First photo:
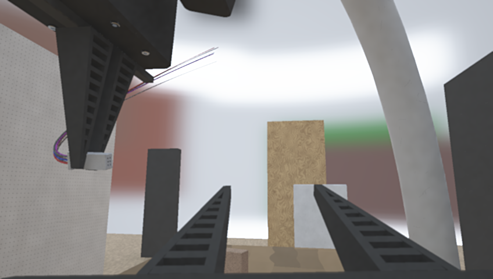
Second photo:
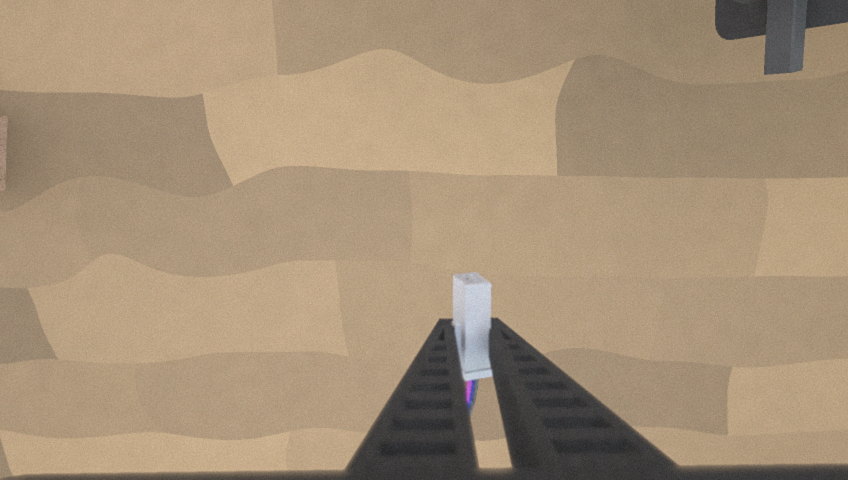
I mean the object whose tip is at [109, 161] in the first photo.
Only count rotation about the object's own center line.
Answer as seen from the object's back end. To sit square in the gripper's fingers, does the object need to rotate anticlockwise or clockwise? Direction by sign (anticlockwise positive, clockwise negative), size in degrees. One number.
+16

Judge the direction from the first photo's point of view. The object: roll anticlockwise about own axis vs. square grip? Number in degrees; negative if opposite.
+16
